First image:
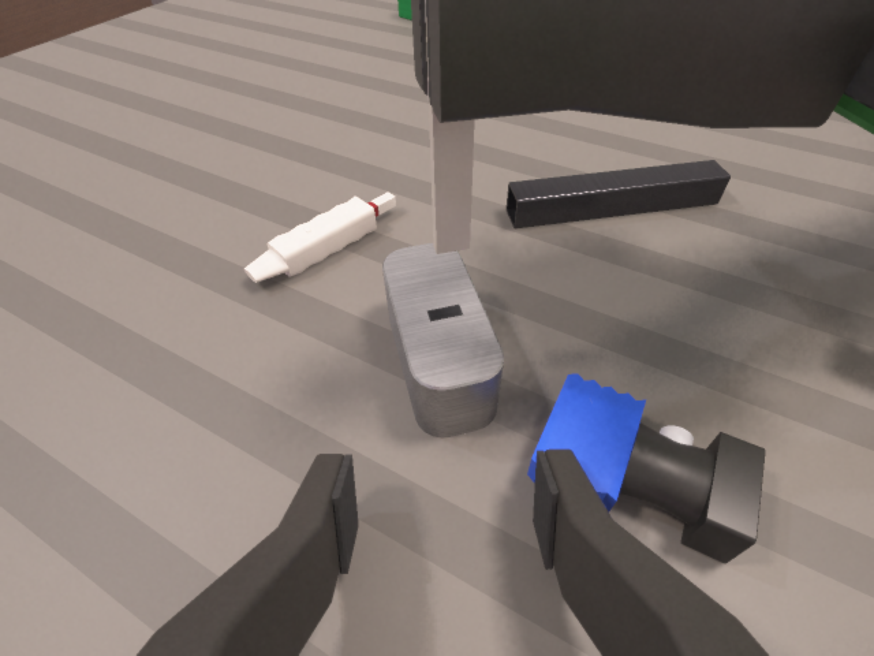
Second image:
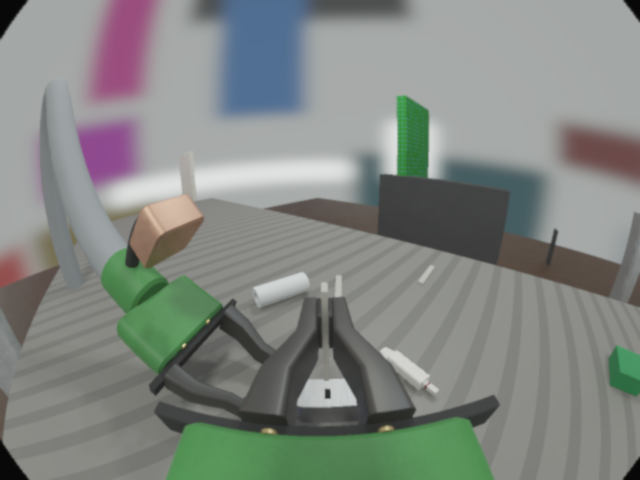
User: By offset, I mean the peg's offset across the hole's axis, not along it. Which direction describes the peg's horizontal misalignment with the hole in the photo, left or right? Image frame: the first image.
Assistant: Right

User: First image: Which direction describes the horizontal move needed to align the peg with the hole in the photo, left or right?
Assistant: Left
